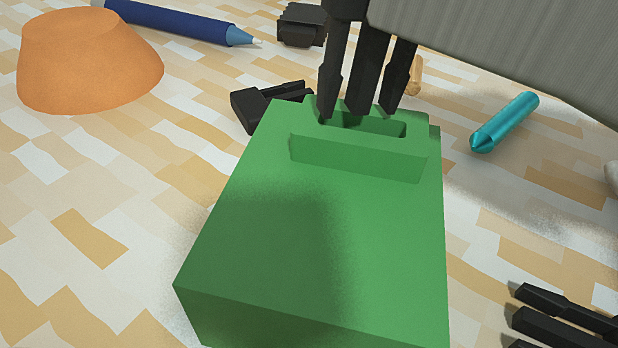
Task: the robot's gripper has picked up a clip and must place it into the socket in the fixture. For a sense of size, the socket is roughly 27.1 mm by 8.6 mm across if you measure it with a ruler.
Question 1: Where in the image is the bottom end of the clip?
(355, 109)
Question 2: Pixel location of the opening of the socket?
(362, 122)
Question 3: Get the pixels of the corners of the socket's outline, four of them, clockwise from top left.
(322, 107), (406, 121), (405, 139), (316, 123)
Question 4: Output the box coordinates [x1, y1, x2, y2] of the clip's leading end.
[315, 101, 395, 119]
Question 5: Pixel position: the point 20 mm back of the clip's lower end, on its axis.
(372, 45)
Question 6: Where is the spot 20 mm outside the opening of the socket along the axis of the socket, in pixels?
(373, 63)
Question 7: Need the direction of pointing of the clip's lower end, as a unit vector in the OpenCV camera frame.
[-0.13, 0.74, 0.66]
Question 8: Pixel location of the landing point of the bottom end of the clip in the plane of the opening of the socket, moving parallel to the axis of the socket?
(353, 121)
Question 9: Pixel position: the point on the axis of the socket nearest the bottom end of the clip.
(364, 111)
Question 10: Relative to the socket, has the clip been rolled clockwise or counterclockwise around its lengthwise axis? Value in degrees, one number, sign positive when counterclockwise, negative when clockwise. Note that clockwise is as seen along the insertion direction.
30.1
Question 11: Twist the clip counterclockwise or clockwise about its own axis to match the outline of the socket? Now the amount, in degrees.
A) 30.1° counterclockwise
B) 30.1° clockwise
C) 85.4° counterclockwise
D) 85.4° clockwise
B
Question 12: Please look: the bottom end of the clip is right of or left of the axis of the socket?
Left
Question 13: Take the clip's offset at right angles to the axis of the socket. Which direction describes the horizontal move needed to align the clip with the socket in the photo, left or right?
Right
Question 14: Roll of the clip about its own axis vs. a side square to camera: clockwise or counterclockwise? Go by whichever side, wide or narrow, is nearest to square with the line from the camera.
Counterclockwise
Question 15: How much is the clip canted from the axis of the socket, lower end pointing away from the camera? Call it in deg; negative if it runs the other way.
-4.6
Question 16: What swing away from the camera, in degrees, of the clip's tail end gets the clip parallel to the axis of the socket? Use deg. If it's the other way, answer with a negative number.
-4.6
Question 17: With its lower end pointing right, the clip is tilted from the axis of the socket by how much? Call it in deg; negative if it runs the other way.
-4.5
